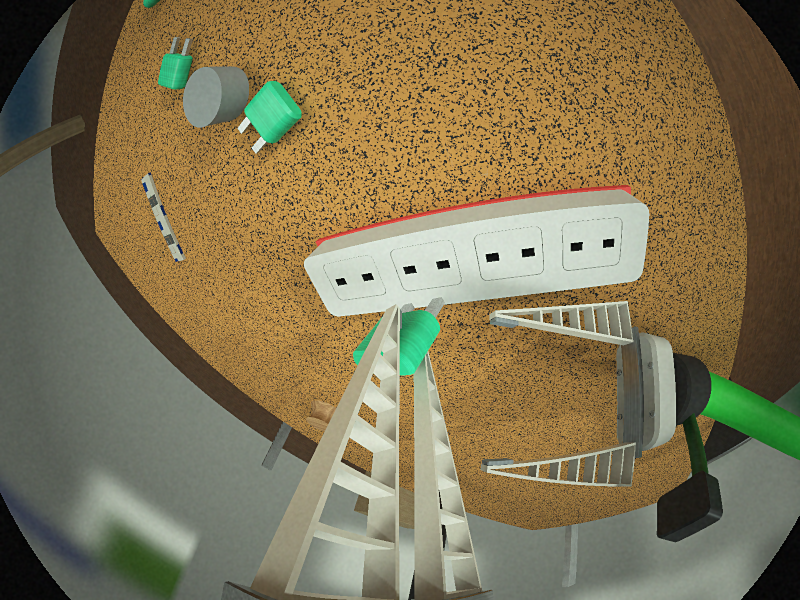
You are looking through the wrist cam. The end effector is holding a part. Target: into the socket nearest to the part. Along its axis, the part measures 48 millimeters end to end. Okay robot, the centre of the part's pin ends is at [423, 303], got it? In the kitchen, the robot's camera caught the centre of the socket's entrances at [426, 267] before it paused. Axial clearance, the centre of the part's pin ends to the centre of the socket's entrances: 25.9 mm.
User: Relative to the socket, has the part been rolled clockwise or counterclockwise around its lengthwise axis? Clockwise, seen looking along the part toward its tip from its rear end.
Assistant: Counterclockwise
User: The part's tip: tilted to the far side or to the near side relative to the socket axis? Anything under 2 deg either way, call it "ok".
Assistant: Near side
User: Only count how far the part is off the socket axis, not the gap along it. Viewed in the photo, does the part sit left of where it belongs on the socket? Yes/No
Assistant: No
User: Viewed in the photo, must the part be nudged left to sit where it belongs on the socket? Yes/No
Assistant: Yes
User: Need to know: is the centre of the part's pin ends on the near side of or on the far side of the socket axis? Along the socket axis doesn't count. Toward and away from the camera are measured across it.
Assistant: Far side
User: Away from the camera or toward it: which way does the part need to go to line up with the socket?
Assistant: toward
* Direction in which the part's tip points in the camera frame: [0.48, -0.61, 0.63]
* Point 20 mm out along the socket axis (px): [420, 285]
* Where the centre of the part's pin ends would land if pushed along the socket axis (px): [430, 278]
